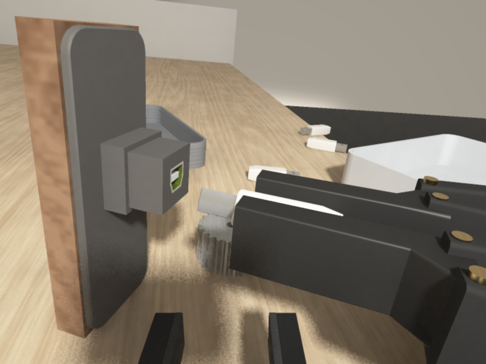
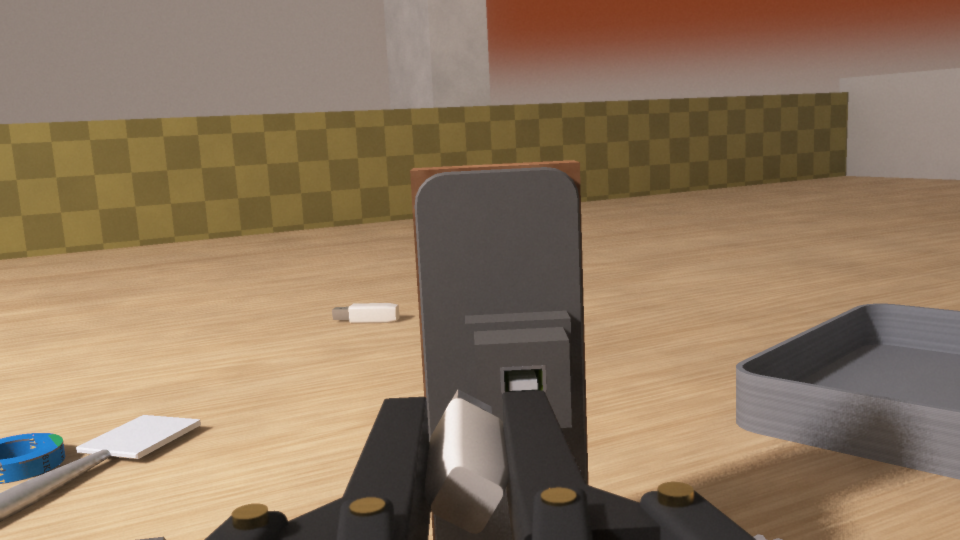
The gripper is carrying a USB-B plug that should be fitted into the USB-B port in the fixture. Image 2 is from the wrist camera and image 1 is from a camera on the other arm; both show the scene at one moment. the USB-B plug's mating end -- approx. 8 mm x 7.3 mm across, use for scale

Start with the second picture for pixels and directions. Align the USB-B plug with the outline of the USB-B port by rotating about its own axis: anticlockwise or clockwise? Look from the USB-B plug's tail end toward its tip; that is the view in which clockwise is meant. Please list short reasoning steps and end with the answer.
Across its tip, its midline runs from x=449, y=403 to x=482, y=420
Matched to the USB-B port, that would run from x=447, y=413 to x=485, y=411
So it's rolled about 32° clockwise
So: anticlockwise

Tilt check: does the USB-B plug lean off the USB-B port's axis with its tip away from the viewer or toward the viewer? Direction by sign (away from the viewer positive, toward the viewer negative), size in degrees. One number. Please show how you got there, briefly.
If it were straight, the USB-B plug would be seen about 19° from end-on
It's seen about 19° from end-on
Its tail end leans 19 - 19 = 0°
So: 0

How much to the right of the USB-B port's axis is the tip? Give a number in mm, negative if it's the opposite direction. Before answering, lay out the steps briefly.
Tip at x=466, y=412, USB-B port at x=523, y=386
Gap along the axis ≈ 15.5 mm
Pushed straight in, it lands at x=466, y=389
Its miss has a component of 57.5 px to the left
Scale that way ≈ 4.37 px/mm
Offset = 57.5 / 4.37 = 13.2 mm
So: -13.2

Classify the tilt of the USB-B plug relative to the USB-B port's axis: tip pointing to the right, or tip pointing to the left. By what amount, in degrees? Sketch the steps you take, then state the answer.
Tip at x=466, y=412
30 mm back along its center line: x=466, y=468
If it were straight, that would be at x=466, y=468
The difference has a component of 0.0 px to the left
At about 5.68 px/mm, that's 0.0 / 5.68 = 0.0 mm
Its tail end leans asin(0.0 / 30) = 0° that way
So: 0 deg
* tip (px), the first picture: x=202, y=200
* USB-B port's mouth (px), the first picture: x=176, y=177
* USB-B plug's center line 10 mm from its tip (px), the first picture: x=232, y=207
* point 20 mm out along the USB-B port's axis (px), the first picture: x=228, y=188
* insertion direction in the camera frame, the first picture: [-0.95, -0.19, 0.23]
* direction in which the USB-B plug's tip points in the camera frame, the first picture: [-0.95, -0.19, 0.23]
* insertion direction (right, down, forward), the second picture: [-0.01, -0.18, 0.98]
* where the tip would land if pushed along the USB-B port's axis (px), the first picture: x=159, y=191
